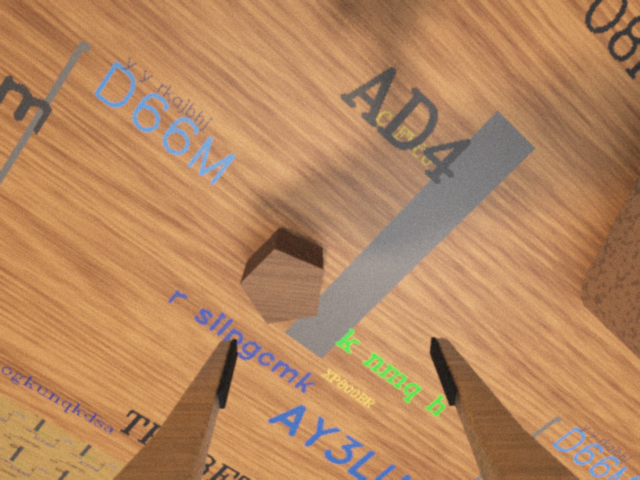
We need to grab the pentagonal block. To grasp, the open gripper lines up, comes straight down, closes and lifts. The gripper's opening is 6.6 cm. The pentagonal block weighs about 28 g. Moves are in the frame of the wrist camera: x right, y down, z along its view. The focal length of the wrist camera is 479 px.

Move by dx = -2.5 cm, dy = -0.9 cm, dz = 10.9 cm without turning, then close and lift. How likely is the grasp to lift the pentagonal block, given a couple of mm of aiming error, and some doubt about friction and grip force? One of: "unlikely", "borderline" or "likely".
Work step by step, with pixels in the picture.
Open fingertips: [226, 288] and [342, 287]
Their height above the table: 2.8 cm
Way in: clear.
The fingers overlap it by 0.4 cm from their tips.
Width at the pads: 4.4 cm
Once gripped, the pads press on it about 20° from head-on.
Weight: about 28 g
Center of mass: [285, 276], 0.1 cm horizontally from the middle of where it's gripped
The pads can hold that.
Answer: likely

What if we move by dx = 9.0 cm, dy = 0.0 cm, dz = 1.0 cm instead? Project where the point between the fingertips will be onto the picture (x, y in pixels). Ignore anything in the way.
[581, 339]

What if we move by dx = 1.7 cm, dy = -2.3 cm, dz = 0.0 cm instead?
[384, 278]

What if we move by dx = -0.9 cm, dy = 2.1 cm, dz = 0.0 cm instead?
[306, 406]

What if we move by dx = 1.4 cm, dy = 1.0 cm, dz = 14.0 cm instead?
[349, 313]
